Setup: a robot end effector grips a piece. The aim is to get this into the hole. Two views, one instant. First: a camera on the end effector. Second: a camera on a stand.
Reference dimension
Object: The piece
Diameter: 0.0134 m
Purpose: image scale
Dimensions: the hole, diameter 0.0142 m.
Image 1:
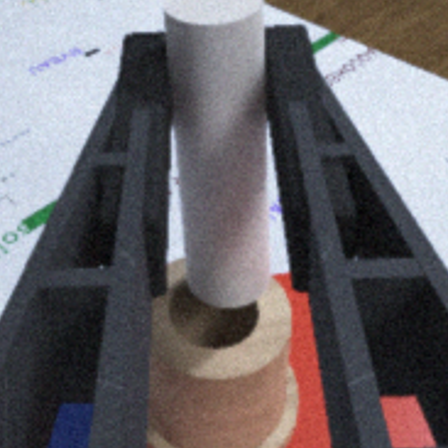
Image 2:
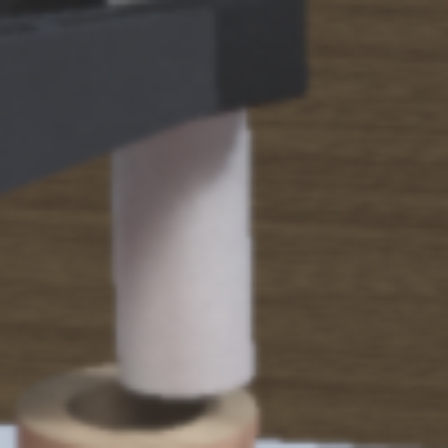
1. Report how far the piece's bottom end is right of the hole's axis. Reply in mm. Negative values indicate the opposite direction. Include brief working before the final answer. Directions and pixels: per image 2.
Lower end at (185, 375), hole at (135, 407)
Gap along the axis ≈ 3.2 mm
Pushed straight in, it lands at (185, 405)
Its miss has a component of 49.1 px right
Scale that way ≈ 9.99 px/mm
Offset = 49.1 / 9.99 = 4.9 mm
Answer: 4.9
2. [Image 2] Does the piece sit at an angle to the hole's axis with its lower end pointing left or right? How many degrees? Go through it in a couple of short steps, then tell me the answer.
Lower end at (185, 375)
20 mm back along its center line: (180, 182)
If it were straight, that would be at (187, 185)
The difference has a component of 7.3 px left
At about 10.18 px/mm, that's 7.3 / 10.18 = 0.7 mm
Its back end leans asin(0.7 / 20) = 2° that way, so its lower end points right
Answer: Right, 2°
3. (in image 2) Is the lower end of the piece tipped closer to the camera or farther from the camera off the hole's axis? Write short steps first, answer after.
If it were straight, the piece would be seen about 69° from end-on
It's seen about 72° from end-on
Its back end leans 72 - 69 = 3° farther from the camera, so its lower end points closer to the camera
Answer: Closer
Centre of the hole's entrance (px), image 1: (213, 310)
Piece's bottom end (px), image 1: (228, 273)
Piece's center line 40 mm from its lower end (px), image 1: (215, 57)
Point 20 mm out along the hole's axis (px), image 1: (215, 210)
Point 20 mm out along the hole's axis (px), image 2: (137, 218)
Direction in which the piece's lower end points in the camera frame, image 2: [0.05, 0.94, 0.34]
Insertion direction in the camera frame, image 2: [0.02, 0.92, 0.39]
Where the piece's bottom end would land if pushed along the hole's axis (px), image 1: (227, 288)
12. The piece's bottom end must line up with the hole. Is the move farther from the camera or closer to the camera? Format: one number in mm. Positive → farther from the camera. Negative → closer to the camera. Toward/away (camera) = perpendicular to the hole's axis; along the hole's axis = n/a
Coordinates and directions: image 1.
-4.4
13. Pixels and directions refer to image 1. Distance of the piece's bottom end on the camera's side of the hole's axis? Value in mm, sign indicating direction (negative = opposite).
-4.4
